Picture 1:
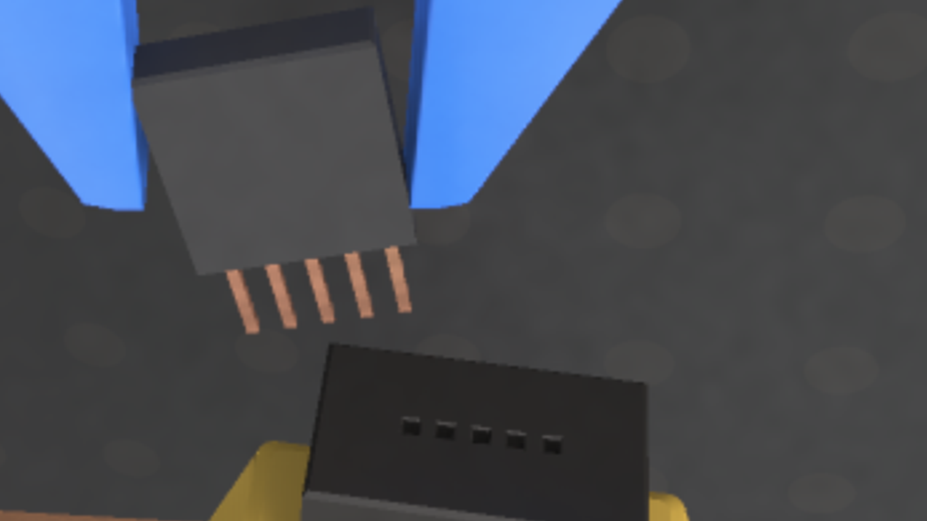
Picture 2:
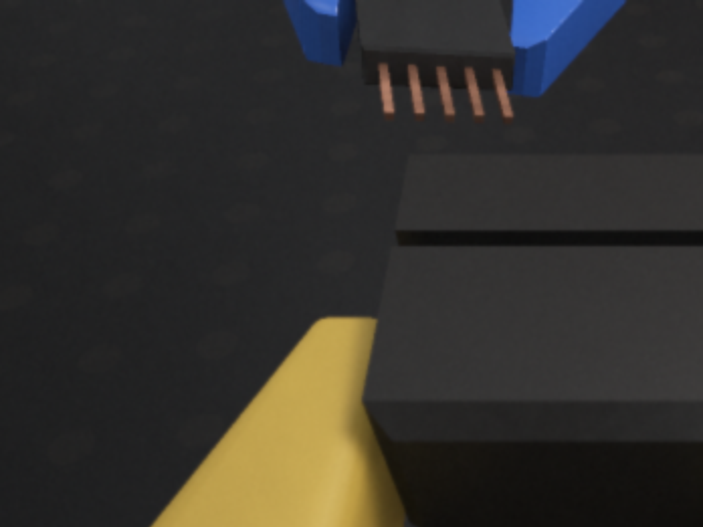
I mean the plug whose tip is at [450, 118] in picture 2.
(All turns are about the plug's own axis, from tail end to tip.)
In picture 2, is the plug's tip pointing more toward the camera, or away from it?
toward
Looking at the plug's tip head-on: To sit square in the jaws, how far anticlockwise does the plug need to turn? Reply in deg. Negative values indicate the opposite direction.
0
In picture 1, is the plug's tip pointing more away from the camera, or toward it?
away
